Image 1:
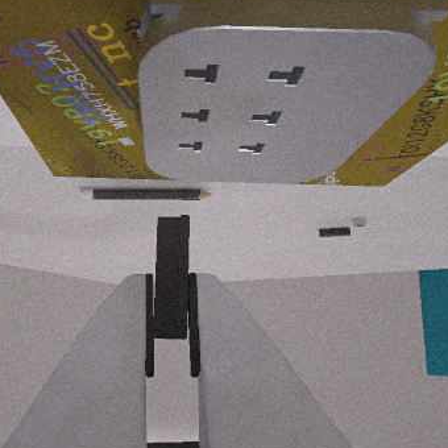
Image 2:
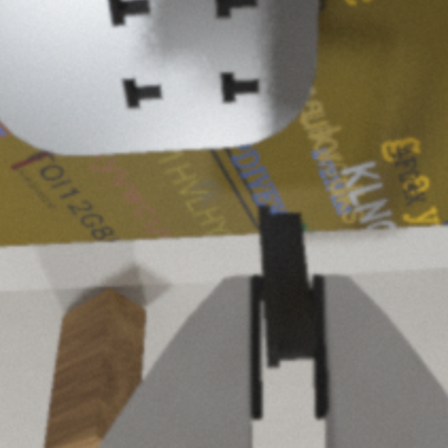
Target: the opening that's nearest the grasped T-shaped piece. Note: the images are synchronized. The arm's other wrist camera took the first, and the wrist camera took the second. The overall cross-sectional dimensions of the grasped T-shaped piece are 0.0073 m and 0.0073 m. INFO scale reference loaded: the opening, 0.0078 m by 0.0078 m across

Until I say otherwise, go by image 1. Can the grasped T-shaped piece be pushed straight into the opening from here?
Not yet. Move the grasped T-shaped piece 5.9 mm to the right and 1.0 mm further from the camera. Then push it straight in.
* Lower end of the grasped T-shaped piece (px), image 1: (173, 218)
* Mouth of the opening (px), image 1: (201, 74)
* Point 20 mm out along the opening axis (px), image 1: (199, 148)
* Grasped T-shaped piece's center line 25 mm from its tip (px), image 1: (170, 327)
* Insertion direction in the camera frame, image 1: [0.03, -0.98, 0.20]
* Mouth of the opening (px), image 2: (240, 87)
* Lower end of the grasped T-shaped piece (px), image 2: (279, 217)
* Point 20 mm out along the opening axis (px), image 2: (242, 147)
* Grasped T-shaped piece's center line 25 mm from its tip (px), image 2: (290, 341)
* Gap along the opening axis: 37.8 mm
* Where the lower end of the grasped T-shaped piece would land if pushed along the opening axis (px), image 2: (268, 88)
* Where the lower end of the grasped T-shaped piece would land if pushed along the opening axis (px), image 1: (177, 72)
